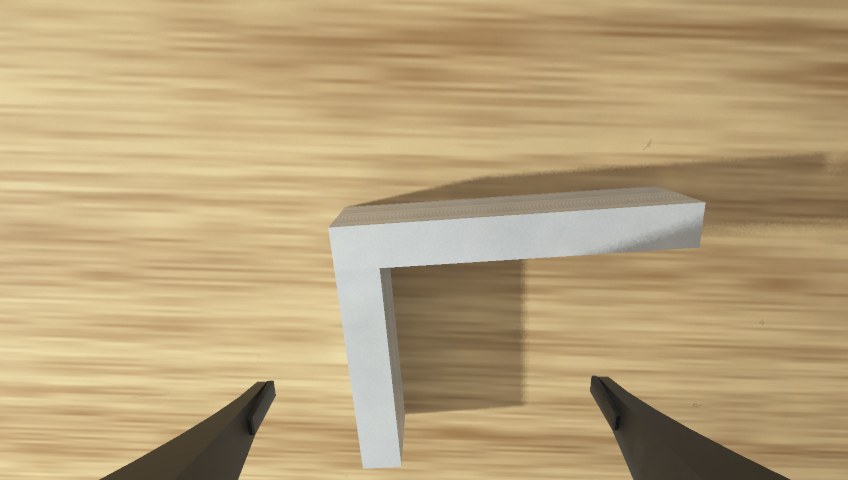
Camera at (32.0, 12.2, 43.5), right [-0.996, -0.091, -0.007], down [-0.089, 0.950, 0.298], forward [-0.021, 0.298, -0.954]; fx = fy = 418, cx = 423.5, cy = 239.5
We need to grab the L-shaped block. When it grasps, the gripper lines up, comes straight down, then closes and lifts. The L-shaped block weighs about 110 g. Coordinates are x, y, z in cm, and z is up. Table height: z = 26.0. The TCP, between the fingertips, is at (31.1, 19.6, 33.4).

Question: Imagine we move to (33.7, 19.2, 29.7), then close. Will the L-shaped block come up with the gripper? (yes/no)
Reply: no

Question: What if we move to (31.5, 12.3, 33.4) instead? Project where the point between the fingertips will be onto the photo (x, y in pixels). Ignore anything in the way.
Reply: (447, 118)

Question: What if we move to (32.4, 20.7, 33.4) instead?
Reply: (384, 415)
